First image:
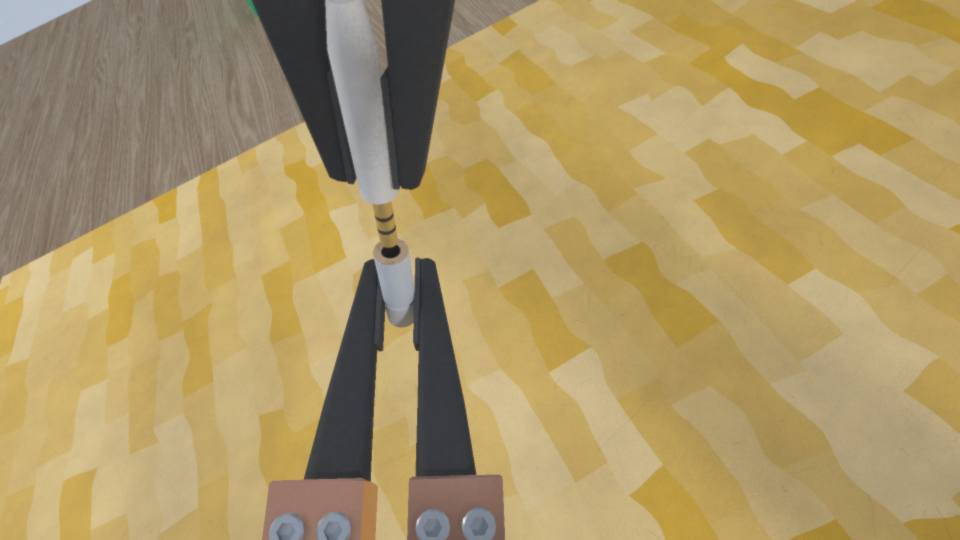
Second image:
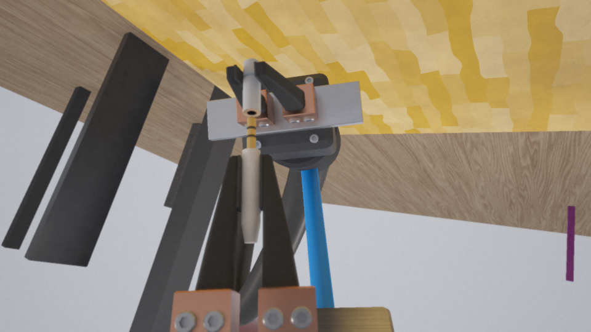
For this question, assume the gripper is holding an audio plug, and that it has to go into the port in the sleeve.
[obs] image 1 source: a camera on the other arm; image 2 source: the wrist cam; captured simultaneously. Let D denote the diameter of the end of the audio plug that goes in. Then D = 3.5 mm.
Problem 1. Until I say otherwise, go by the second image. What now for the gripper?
It's lined up and straight, so push it straight in.
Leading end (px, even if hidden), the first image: [389, 242]
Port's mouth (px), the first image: [390, 251]
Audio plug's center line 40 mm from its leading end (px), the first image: [354, 53]
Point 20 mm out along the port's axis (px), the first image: [376, 175]
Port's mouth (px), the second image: [251, 112]
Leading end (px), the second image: [251, 118]
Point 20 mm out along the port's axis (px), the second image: [251, 160]
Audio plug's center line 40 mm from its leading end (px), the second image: [251, 219]
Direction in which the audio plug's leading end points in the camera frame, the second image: [-0.04, -0.95, 0.32]
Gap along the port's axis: 2.4 mm
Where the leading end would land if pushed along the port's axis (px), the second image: [251, 112]
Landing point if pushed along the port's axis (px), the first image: [390, 250]

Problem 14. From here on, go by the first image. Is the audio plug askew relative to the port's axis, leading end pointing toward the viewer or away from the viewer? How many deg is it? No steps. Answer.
0.0°
